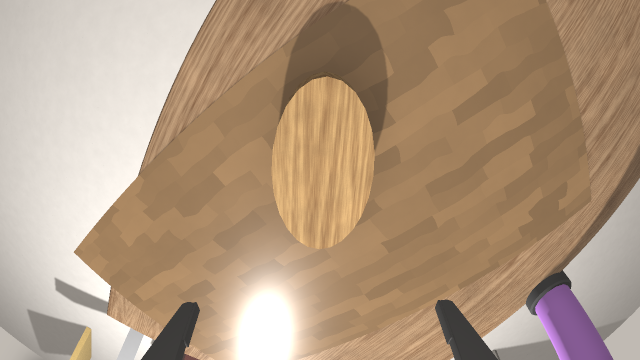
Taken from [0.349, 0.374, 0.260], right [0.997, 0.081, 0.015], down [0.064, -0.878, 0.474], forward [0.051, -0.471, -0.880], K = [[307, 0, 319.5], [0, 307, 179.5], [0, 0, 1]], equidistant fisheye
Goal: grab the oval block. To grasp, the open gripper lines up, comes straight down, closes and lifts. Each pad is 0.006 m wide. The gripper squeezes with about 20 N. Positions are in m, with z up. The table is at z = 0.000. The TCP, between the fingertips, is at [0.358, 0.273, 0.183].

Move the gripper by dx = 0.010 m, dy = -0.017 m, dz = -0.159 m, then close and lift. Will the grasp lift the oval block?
Yes

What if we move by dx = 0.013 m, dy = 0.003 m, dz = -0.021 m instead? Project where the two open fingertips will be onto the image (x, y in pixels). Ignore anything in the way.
[235, 271] and [449, 265]

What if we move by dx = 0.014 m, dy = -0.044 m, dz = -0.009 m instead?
[243, 344] and [428, 339]

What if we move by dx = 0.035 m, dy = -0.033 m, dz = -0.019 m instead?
[283, 323] and [463, 311]

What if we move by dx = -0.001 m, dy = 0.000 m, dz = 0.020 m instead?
[182, 343] and [446, 342]

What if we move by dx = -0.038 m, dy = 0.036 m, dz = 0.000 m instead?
[97, 229] and [363, 236]

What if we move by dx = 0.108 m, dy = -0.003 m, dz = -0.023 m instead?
[428, 282] and [567, 261]

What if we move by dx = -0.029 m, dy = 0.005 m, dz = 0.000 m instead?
[136, 288] and [372, 298]

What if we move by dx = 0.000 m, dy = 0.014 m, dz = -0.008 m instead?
[197, 271] and [441, 268]
